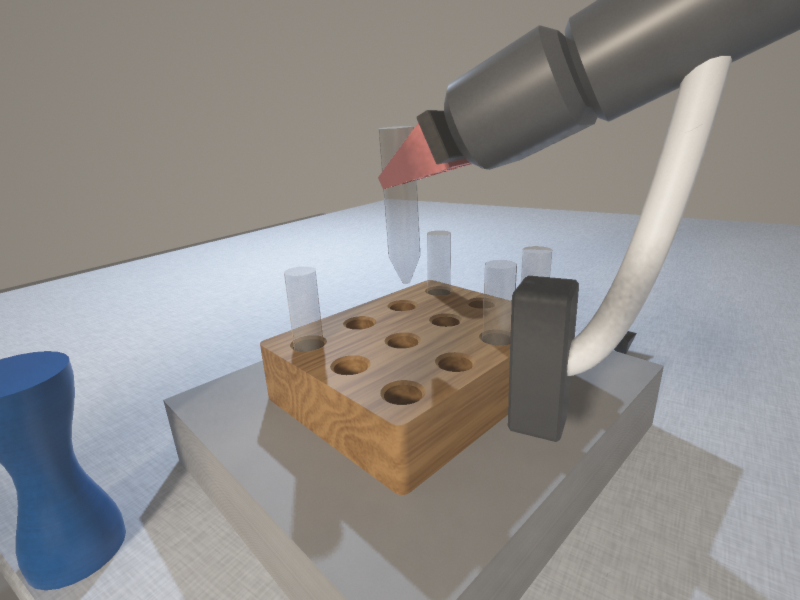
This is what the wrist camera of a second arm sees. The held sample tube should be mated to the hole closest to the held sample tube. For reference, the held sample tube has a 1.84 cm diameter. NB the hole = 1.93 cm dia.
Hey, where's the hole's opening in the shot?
[402, 340]
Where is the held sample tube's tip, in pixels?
[406, 282]
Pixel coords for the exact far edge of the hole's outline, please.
[402, 333]
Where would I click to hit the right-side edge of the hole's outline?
[418, 339]
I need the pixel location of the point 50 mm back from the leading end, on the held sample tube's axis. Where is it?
[400, 197]
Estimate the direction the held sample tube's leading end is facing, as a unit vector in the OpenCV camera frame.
[0.06, 0.91, 0.40]
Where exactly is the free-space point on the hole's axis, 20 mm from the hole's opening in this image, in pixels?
[401, 310]
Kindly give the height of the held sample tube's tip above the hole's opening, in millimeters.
38.3 mm
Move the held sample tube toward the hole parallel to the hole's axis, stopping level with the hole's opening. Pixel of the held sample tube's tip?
[408, 341]
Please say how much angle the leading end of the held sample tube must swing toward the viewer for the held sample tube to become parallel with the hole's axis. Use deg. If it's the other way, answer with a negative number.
3
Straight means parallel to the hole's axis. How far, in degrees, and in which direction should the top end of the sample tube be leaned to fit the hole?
2° to the right
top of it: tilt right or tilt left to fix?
right
